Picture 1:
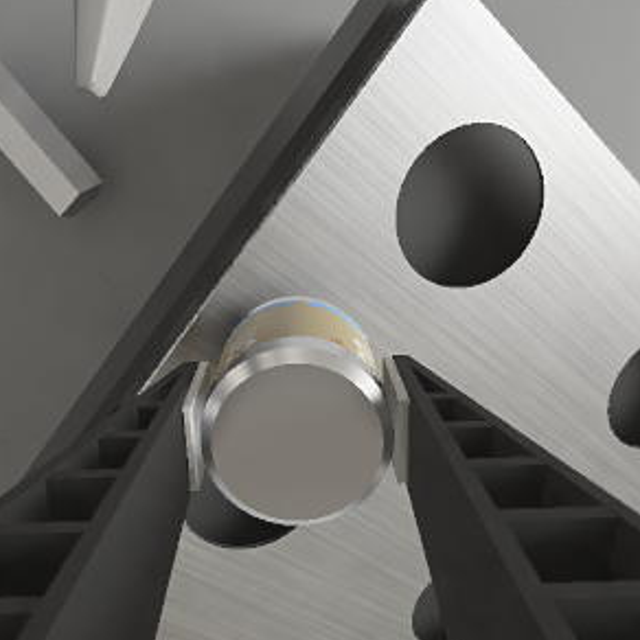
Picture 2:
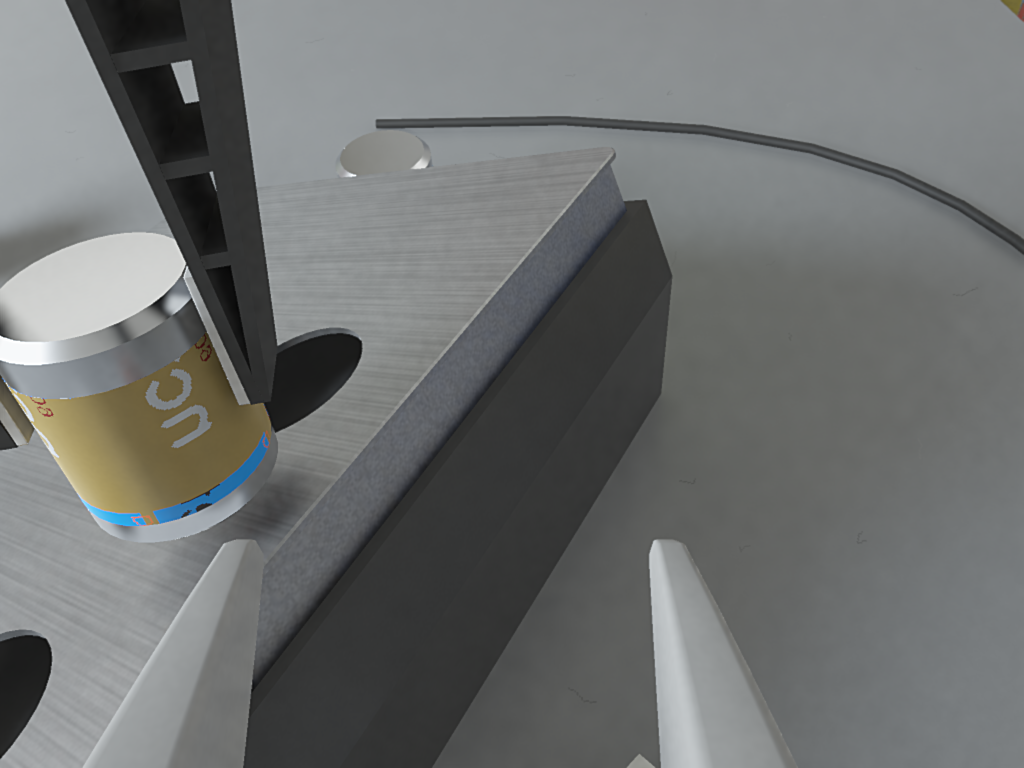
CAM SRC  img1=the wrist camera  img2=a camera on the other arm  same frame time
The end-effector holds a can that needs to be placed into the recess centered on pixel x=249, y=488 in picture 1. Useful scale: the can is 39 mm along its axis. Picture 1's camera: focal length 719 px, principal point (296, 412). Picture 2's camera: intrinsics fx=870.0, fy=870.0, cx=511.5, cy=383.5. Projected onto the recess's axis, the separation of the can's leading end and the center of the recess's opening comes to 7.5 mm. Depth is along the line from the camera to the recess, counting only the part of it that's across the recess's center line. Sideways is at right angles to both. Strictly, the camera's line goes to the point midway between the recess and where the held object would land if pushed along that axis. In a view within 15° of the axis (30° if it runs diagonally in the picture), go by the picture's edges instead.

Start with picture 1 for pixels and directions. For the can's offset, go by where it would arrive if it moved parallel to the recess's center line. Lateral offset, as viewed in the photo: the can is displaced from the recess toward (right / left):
Right
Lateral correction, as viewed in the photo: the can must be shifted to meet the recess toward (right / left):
Left
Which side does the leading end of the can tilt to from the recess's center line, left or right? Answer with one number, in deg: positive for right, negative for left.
12
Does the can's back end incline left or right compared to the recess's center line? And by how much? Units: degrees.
Left, 12°
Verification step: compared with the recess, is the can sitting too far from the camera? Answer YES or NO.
NO
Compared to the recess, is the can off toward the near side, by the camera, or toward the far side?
Toward the near side, 26.8 mm.
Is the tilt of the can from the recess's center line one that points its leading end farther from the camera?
Yes
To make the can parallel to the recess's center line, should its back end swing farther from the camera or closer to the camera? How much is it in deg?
Farther, 10°
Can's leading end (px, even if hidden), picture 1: (297, 367)
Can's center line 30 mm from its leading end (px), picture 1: (297, 422)
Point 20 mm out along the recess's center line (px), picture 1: (268, 538)
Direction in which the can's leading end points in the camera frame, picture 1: [0.00, -0.37, 0.93]
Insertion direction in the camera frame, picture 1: [-0.25, -0.43, 0.87]
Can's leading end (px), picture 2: (189, 477)
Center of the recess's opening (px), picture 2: (286, 381)
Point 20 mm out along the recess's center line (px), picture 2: (231, 303)
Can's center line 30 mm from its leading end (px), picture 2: (116, 336)
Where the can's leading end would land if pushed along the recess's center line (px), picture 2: (215, 506)
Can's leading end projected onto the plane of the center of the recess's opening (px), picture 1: (288, 355)
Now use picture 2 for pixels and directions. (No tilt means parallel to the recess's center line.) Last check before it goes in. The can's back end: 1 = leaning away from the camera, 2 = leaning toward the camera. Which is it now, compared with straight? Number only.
2
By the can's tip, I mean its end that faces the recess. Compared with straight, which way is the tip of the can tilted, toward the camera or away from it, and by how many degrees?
Away from the camera, 11°
